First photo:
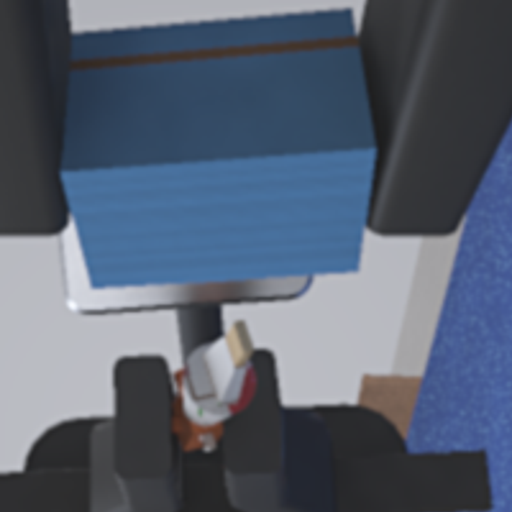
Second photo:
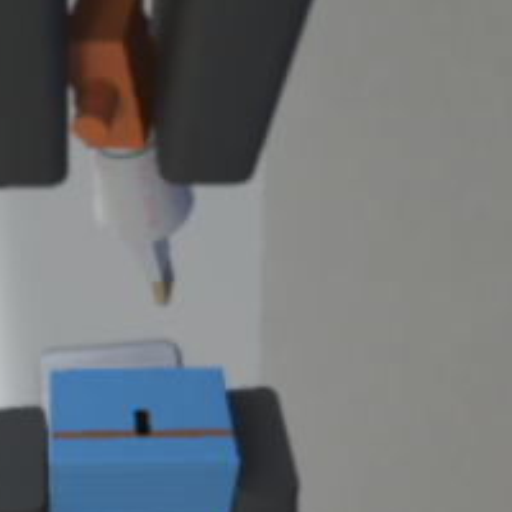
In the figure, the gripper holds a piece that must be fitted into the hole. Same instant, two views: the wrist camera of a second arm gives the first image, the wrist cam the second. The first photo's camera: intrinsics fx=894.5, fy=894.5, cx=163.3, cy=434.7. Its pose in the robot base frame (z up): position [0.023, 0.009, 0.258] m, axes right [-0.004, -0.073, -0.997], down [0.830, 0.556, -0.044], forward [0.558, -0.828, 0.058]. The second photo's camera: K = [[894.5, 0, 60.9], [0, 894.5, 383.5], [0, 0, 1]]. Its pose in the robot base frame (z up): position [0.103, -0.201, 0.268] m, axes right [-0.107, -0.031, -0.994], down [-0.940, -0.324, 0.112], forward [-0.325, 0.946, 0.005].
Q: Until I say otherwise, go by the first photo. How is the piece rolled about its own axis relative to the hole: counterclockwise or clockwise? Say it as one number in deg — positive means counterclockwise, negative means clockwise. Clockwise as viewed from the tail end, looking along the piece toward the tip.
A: -17

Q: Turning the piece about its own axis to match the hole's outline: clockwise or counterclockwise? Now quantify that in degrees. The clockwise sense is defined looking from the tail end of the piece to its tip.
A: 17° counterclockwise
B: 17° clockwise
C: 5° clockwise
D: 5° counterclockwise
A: A

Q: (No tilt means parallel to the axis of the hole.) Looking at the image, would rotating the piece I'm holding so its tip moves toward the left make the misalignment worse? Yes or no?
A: No

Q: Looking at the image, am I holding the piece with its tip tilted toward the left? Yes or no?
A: No

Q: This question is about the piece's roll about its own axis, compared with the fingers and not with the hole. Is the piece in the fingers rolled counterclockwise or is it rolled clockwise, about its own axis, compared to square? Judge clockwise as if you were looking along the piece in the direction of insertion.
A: Clockwise

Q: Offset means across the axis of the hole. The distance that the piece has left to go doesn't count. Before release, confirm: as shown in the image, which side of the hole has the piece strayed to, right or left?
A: Right

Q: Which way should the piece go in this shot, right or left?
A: It should go left.

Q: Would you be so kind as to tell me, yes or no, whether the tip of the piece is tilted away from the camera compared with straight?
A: No

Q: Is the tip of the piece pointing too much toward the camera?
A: Yes
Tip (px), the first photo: (243, 335)
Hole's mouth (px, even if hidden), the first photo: (222, 198)
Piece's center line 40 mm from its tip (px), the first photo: (193, 424)
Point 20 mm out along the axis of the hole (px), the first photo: (229, 314)
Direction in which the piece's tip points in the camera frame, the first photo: [0.13, -0.27, -0.95]
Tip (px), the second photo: (165, 291)
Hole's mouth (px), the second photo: (142, 422)
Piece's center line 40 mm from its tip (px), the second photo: (103, 26)
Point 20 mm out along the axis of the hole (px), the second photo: (150, 316)
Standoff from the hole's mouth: 23.3 mm
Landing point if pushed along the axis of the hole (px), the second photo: (153, 417)
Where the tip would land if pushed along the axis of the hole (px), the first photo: (239, 203)
